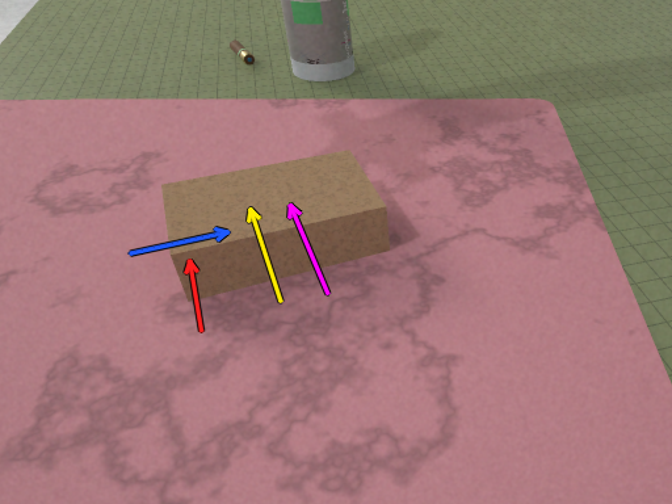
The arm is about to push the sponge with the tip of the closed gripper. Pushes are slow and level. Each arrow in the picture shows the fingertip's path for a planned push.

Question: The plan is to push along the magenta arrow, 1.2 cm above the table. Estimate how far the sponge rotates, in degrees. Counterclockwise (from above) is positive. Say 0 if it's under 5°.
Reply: 28
